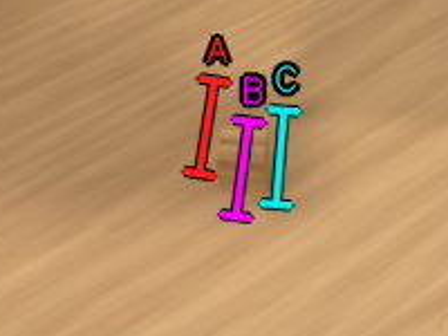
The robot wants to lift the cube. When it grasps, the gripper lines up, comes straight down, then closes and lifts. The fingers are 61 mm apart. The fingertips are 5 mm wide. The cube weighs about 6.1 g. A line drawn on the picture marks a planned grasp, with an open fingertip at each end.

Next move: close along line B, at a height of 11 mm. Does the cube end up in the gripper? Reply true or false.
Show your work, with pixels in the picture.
Open fingertips: [235, 216] and [248, 121]
Way in: clear.
The fingers overlap it by 11 mm from their tips.
Width at the pads: 21 mm
Once gripped, the pads press on it head-on.
Weight: about 6.1 g
Center of mass: [244, 160], 1 mm horizontally from the middle of where it's gripped
The pads can hold that.
Answer: true
